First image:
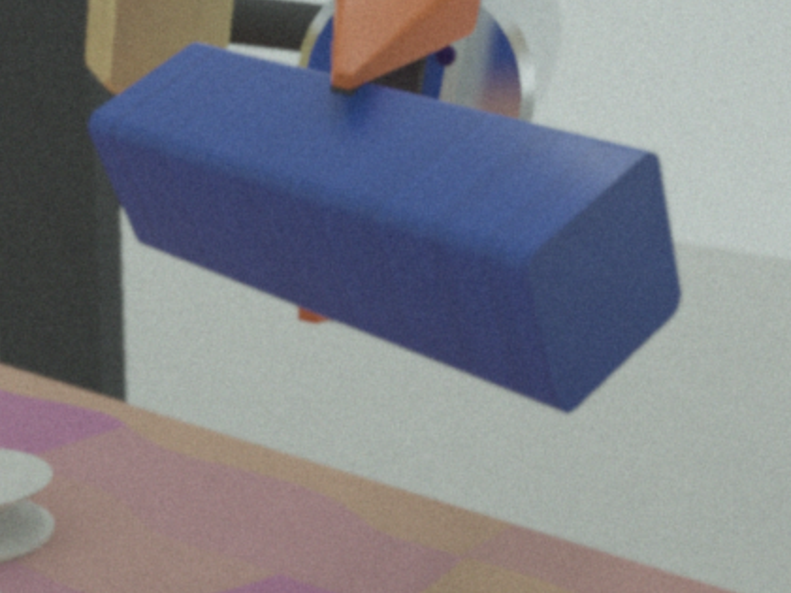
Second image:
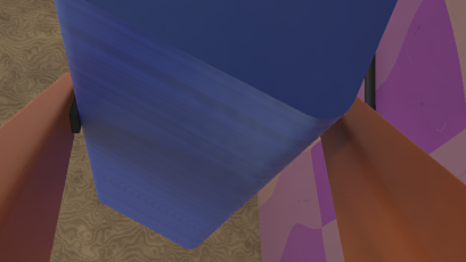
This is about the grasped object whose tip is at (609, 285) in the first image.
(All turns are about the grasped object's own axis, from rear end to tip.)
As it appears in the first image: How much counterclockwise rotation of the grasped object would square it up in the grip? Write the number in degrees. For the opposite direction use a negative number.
-27
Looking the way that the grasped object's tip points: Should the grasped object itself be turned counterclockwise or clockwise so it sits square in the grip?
Counterclockwise
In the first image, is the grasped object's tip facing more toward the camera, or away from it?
Toward
